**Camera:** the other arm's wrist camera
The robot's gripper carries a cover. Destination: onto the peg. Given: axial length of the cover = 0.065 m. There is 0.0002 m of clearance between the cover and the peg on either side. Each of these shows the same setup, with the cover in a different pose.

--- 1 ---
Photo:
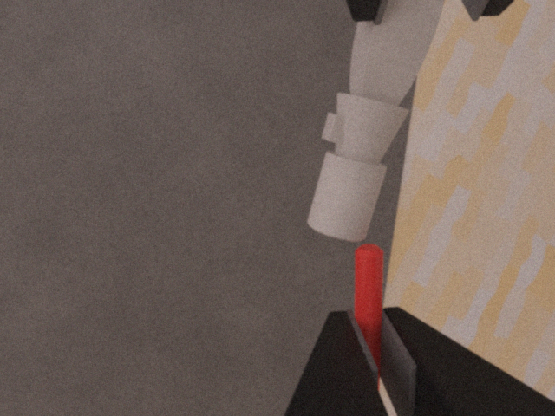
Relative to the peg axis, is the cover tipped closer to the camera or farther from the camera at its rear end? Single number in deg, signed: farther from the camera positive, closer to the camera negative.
+7
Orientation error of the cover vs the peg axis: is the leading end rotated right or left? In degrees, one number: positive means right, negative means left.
-16
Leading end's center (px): (335, 230)

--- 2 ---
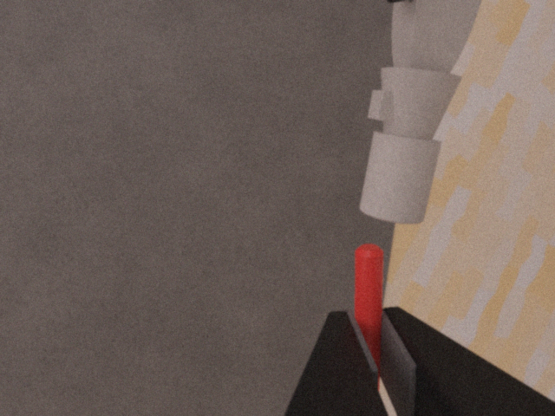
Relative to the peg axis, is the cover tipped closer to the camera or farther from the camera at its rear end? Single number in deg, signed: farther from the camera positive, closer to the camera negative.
+6
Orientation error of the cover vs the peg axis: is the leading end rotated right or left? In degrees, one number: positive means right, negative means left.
-9
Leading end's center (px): (390, 214)
